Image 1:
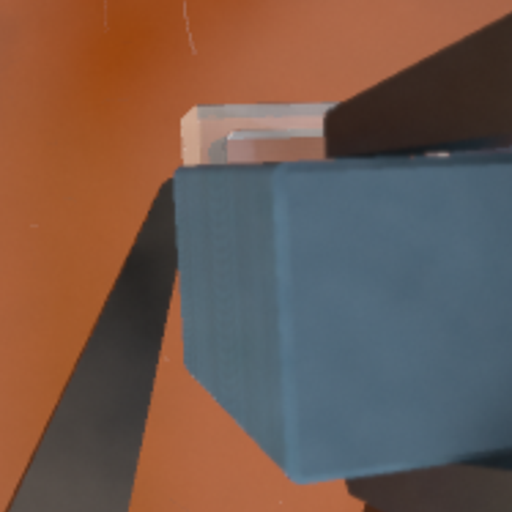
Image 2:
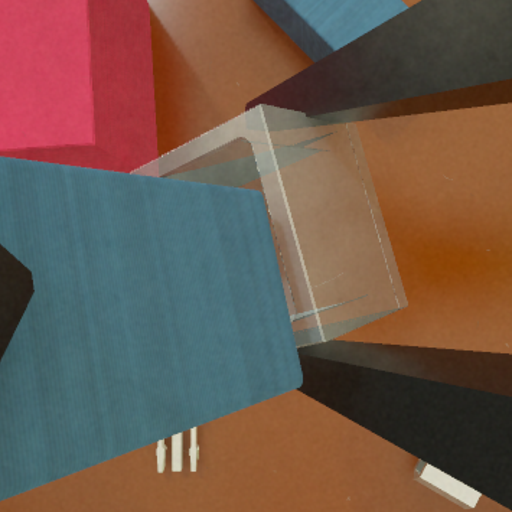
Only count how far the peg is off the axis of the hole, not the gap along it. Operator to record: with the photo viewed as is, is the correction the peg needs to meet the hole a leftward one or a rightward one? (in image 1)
Rightward
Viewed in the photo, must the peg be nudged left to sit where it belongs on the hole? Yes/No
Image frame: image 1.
No
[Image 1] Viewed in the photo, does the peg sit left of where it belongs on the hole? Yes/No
Yes
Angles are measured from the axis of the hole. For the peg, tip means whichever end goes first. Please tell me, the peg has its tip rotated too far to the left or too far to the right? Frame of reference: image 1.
Too far to the left.
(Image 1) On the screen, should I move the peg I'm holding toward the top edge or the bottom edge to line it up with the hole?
top
